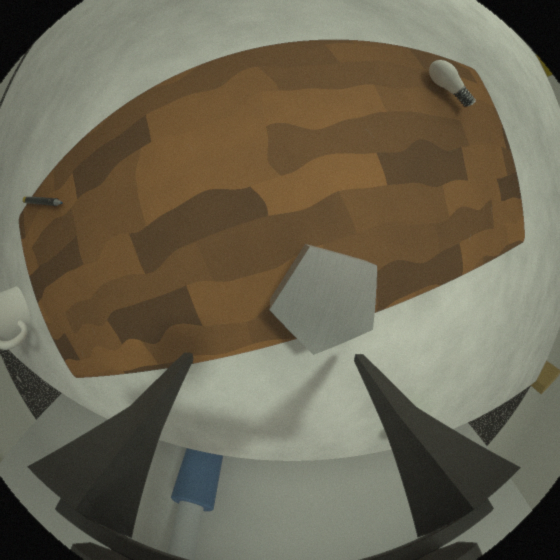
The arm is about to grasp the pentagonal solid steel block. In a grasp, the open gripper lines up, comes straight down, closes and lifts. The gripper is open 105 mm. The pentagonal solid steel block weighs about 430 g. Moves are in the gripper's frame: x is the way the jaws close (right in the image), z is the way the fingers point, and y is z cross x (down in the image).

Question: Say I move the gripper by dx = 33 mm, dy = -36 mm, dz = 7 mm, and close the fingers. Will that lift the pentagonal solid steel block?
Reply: Yes
